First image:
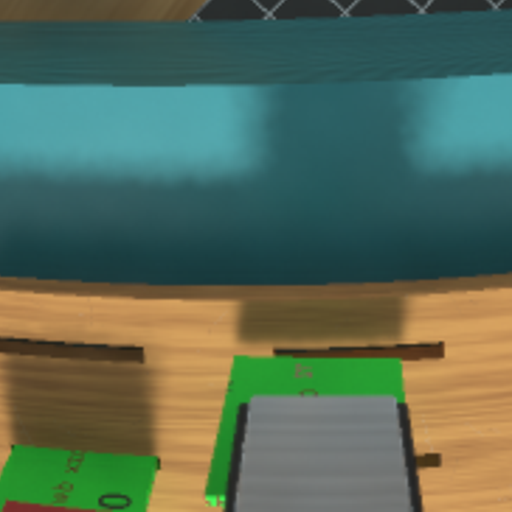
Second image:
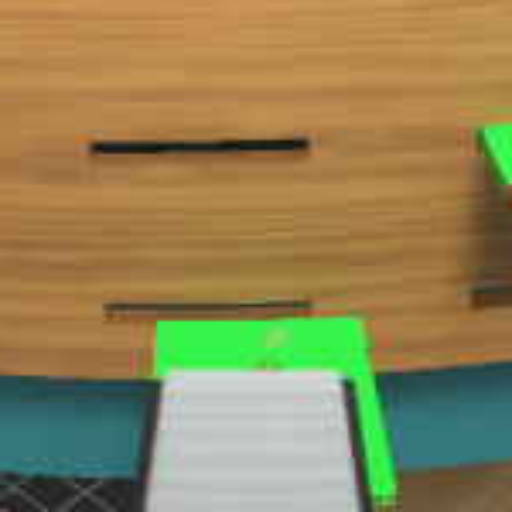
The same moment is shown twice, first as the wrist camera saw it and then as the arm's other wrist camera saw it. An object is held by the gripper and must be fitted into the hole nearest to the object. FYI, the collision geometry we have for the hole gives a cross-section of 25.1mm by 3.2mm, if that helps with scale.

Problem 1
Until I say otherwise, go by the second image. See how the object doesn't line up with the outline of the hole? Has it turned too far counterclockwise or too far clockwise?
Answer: clockwise
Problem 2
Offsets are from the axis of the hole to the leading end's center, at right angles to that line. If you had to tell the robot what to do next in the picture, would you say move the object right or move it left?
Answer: I'd say move it left.
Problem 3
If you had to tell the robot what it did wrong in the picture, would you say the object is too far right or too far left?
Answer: I'd say it's too far right.
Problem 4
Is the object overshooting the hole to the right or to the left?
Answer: right
